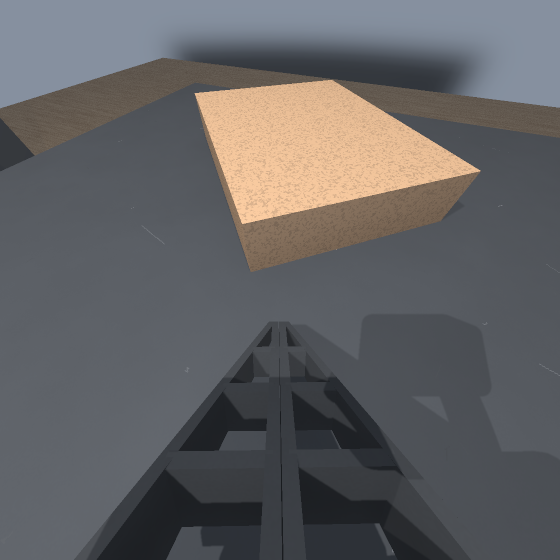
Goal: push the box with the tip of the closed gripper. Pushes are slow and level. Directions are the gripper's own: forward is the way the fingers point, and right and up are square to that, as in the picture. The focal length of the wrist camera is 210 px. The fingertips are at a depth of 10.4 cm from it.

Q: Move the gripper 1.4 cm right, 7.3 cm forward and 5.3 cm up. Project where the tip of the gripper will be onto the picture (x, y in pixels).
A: (297, 210)

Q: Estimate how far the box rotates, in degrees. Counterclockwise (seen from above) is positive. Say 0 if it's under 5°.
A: 0

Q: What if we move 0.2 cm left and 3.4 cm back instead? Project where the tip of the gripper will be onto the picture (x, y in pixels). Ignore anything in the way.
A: (273, 383)

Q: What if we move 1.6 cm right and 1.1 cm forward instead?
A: (308, 315)
